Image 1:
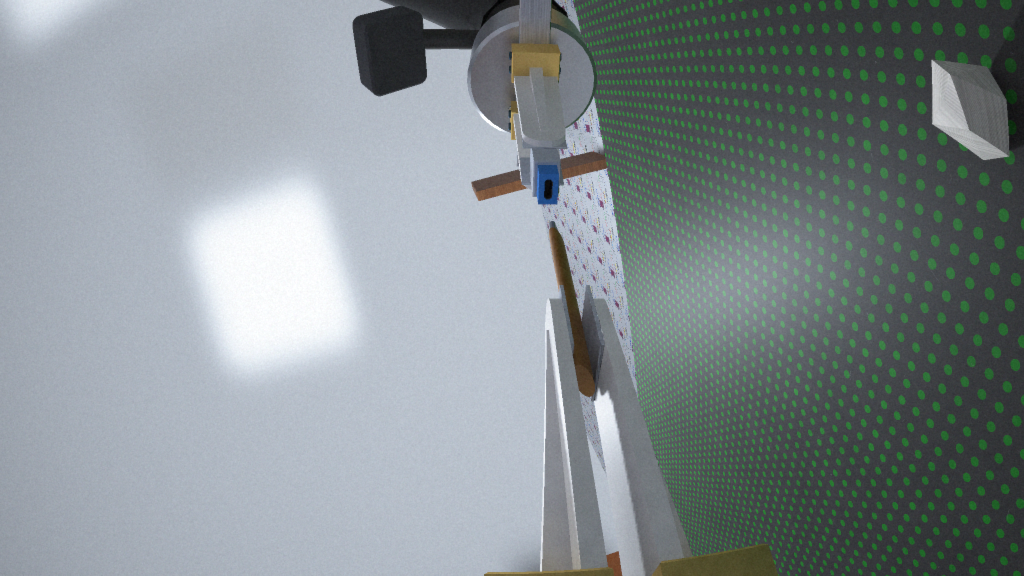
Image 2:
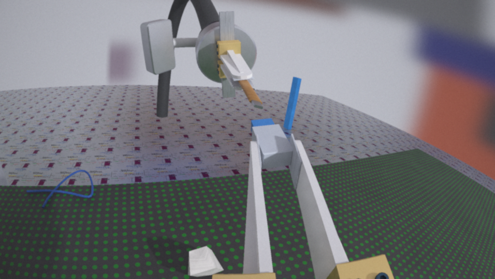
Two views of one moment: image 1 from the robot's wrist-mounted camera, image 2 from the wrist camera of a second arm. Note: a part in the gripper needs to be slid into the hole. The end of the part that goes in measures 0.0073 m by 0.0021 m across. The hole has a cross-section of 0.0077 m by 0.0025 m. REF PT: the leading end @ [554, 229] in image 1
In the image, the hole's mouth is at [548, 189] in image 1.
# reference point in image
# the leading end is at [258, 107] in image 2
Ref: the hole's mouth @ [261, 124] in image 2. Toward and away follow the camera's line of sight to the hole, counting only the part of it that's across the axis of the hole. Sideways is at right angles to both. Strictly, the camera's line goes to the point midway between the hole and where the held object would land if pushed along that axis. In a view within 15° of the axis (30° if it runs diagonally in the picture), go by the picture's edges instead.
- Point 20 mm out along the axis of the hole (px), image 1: [553, 215]
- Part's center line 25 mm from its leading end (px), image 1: [563, 271]
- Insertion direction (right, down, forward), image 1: [-0.01, -0.59, 0.81]
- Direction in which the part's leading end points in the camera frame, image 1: [-0.02, -0.56, 0.83]
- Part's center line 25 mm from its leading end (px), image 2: [249, 92]
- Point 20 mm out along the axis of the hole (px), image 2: [253, 108]
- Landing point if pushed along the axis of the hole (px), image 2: [267, 124]
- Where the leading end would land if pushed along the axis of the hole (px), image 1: [549, 199]

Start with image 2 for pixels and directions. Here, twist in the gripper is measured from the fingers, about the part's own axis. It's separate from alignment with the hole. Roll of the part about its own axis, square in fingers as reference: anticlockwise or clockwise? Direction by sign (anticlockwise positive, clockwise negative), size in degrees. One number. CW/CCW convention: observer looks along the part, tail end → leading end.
22

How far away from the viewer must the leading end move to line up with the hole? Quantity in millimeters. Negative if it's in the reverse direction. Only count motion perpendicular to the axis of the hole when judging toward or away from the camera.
-2

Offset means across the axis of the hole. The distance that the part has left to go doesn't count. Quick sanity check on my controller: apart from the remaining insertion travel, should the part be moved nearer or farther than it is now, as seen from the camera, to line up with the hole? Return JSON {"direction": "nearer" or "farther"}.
{"direction": "nearer"}

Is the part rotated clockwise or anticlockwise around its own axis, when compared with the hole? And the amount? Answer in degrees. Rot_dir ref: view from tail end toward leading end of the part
22° anticlockwise

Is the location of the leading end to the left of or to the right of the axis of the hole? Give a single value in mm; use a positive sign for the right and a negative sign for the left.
3

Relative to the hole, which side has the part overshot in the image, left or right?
Right

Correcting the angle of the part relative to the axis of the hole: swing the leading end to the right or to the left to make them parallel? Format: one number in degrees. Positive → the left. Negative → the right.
2

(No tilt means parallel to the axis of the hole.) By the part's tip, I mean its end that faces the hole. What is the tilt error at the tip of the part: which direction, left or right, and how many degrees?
Right, 2°
